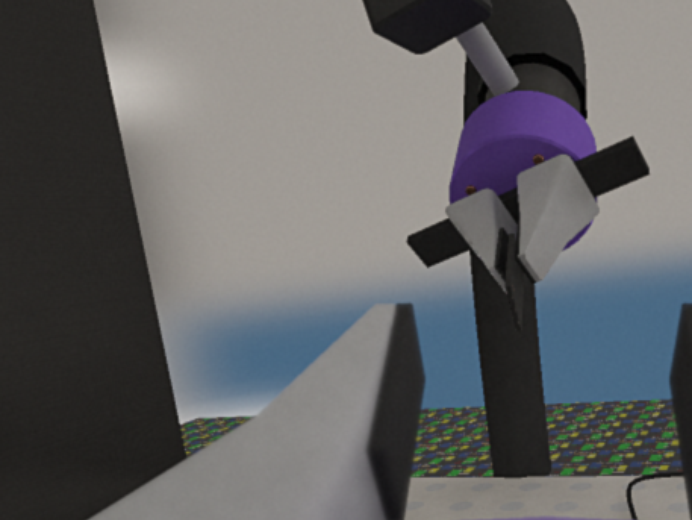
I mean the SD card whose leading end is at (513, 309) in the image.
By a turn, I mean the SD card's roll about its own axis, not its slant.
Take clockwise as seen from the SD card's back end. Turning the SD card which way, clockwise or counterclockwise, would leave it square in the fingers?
Clockwise
